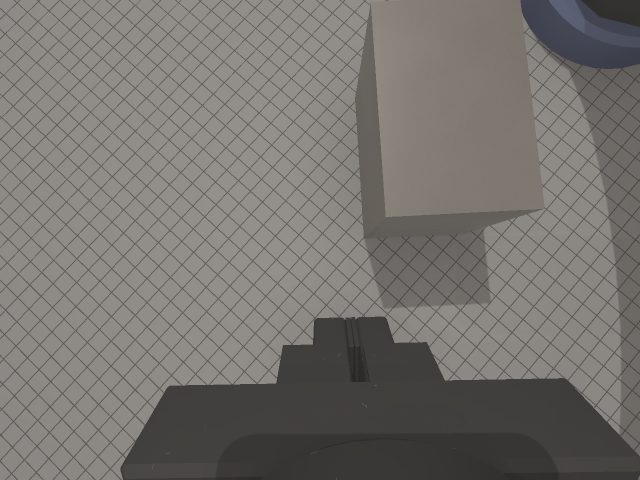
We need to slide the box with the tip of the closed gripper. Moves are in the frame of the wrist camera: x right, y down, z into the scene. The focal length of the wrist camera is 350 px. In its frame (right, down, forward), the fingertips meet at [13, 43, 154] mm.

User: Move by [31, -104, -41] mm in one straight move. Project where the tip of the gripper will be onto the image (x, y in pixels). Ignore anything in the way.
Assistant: [459, 48]

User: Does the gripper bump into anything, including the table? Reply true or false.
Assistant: true
